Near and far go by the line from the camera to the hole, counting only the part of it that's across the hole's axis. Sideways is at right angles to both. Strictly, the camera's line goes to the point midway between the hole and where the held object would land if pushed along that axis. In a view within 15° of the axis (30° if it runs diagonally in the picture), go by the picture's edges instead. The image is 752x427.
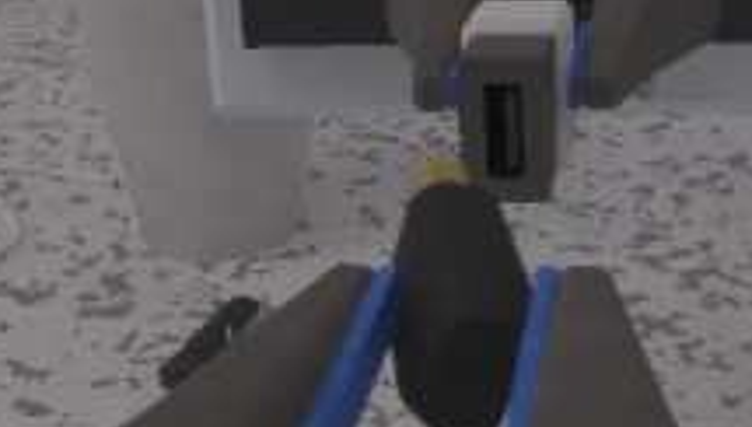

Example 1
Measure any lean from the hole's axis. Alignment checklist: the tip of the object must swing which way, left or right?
right
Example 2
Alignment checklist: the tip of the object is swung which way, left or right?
left
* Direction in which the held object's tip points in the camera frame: [-0.29, -0.40, 0.87]
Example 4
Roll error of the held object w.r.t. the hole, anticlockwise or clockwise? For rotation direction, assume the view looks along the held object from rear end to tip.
Clockwise
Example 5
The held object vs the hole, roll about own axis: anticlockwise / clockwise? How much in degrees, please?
20 degrees clockwise
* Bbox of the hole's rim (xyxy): [483, 83, 524, 177]
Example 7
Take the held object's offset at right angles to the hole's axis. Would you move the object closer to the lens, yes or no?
Yes
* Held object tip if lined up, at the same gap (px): (485, 180)
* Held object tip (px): (429, 207)
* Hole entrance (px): (504, 131)
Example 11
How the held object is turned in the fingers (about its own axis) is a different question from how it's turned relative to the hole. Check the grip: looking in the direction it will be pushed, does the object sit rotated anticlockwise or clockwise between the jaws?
It sits rotated clockwise between the jaws.
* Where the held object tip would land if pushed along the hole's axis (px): (454, 154)
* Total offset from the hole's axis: 7 mm
